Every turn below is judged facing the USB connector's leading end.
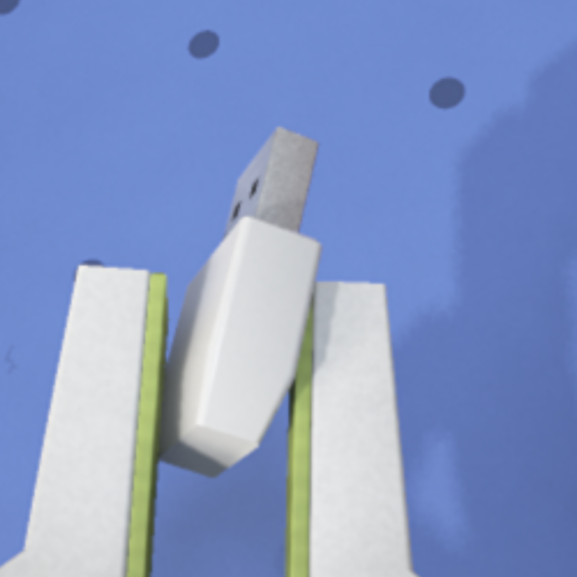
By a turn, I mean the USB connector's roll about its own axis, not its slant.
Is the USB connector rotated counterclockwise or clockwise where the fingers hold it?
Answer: Counterclockwise

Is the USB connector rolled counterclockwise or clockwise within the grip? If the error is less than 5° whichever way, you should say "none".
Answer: Counterclockwise

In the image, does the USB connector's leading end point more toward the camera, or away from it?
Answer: Away
